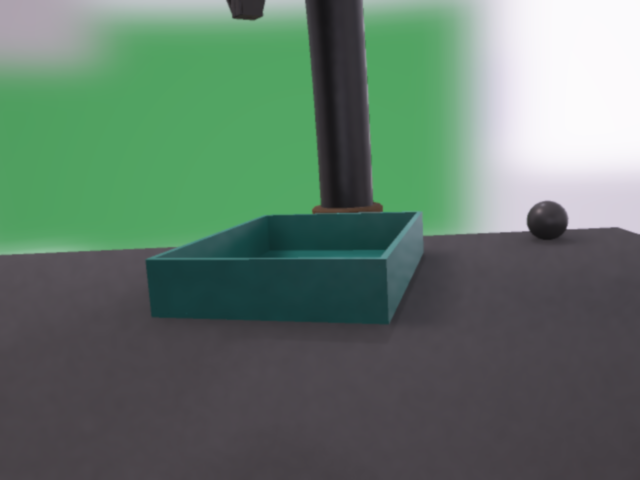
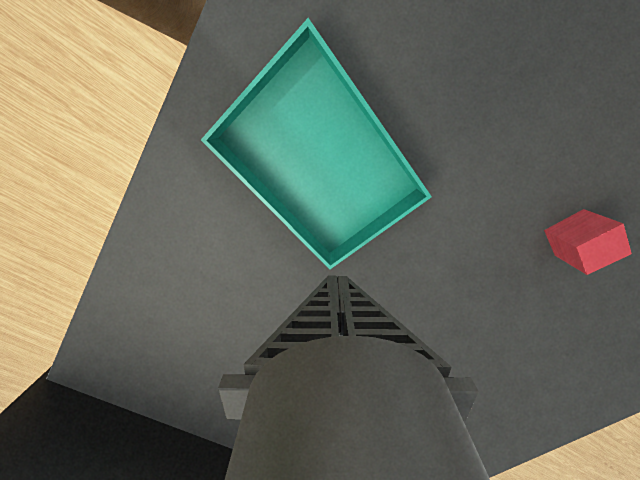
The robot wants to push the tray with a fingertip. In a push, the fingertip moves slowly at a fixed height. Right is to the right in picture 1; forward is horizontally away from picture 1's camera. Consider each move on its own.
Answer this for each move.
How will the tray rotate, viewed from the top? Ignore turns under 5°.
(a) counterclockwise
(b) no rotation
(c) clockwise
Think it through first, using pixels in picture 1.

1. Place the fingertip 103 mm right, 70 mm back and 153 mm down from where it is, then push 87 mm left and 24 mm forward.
Center of mass: (310, 265)
Path: (436, 266) to (284, 266)
Looking along the push, its line passes 80 mm left of the center of mass.
Pushing on the left turns it clockwise.
Answer: c

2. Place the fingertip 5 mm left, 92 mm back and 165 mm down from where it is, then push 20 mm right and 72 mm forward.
Center of mass: (310, 265)
Path: (240, 308) to (285, 275)
Looking along the push, its line passes 1 mm left of the center of mass.
That leaves almost no lever to turn it.
Answer: b

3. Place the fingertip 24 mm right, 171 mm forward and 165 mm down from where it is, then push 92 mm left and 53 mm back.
Center of mass: (310, 265)
Path: (307, 231) to (202, 246)
Looking along the push, its line passes 122 mm right of the center of mass.
Pushing on the right turns it counterclockwise.
Answer: a

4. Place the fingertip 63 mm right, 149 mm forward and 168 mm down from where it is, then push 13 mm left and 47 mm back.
Center of mass: (310, 265)
Path: (347, 236) to (335, 245)
Looking along the push, its line passes 1 mm left of the center of mass.
That leaves almost no lever to turn it.
Answer: b

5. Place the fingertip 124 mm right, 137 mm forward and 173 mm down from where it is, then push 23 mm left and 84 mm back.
Center of mass: (310, 265)
Path: (415, 239) to (403, 258)
Looking along the push, its line passes 63 mm left of the center of mass.
Pushing on the left turns it clockwise.
Answer: c

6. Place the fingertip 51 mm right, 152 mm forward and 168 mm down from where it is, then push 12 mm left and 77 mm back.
Center of mass: (310, 265)
Path: (335, 235) to (322, 251)
Looking along the push, its line passes 3 mm left of the center of mass.
That leaves almost no lever to turn it.
Answer: b
